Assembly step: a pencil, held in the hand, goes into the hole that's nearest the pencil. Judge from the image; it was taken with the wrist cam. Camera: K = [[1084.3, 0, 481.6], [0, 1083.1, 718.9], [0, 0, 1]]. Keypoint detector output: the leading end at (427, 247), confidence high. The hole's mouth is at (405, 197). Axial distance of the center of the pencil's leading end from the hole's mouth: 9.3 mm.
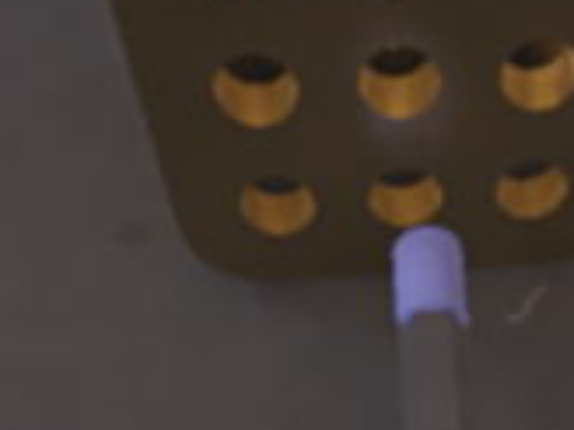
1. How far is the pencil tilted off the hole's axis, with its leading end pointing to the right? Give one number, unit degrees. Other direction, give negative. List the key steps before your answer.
Leading end at (427, 247)
20 mm back along its center line: (435, 365)
If it were straight, that would be at (441, 365)
The difference has a component of 5.3 px to the left
At about 7.63 px/mm, that's 5.3 / 7.63 = 0.7 mm
Its back end leans asin(0.7 / 20) = 2° that way, so its leading end points to the right
Answer: 2
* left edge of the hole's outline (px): (370, 201)
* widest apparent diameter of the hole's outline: 70 px
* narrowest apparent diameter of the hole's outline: 56 px
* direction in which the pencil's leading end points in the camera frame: [-0.07, -0.93, 0.36]
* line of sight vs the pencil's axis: 45°
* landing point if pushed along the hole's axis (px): (421, 196)
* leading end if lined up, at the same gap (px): (411, 249)
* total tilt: 2°
